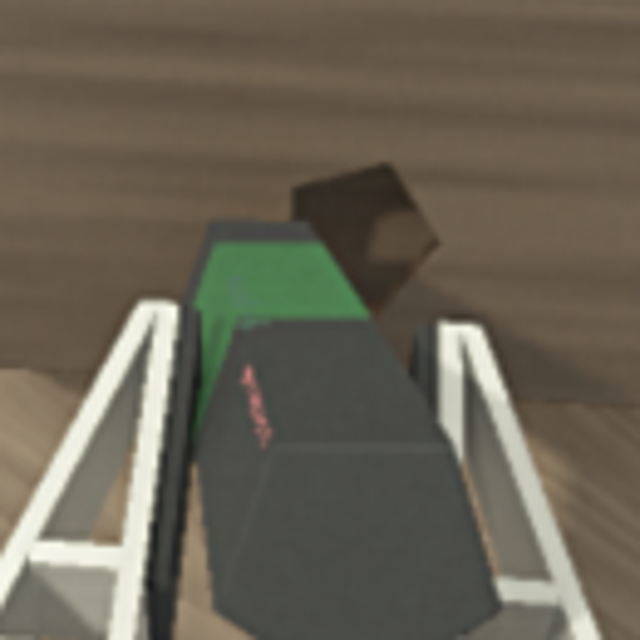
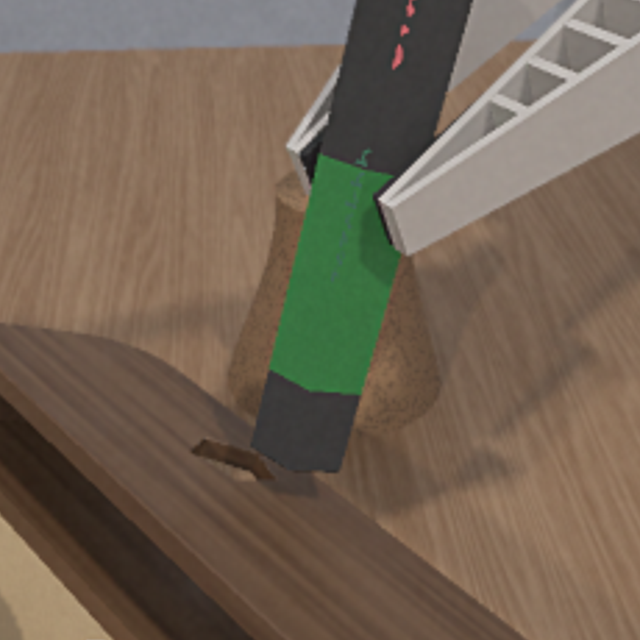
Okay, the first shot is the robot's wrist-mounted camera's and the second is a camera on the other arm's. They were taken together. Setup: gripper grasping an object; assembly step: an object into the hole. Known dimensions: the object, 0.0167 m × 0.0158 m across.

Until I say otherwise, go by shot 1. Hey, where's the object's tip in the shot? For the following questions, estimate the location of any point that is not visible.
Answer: (256, 285)
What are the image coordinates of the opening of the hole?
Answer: (357, 239)
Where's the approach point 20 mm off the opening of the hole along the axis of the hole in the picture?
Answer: (368, 293)
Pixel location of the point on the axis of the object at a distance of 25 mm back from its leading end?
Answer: (275, 337)
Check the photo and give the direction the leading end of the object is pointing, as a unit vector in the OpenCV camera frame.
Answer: [-0.03, -0.17, 0.99]
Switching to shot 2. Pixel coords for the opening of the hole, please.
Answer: (233, 459)
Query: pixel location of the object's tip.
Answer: (297, 456)
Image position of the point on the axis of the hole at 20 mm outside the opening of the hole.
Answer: (271, 360)
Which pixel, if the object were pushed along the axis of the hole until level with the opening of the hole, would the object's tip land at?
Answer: (283, 488)
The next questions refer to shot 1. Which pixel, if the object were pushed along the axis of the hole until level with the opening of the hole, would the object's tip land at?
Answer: (257, 267)
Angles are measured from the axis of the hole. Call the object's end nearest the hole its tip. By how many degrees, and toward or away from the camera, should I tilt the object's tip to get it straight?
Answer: 6 degrees, toward the camera.
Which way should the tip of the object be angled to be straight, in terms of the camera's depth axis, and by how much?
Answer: Toward the camera, 6°
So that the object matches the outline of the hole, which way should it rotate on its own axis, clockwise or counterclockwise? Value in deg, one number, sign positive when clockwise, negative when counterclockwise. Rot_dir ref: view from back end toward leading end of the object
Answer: -16
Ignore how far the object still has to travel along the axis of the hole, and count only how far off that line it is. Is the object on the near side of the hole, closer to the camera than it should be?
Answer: No
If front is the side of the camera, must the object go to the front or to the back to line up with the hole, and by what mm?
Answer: To the front, 2 mm.
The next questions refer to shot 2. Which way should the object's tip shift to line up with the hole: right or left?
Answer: left
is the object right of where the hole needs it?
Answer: yes
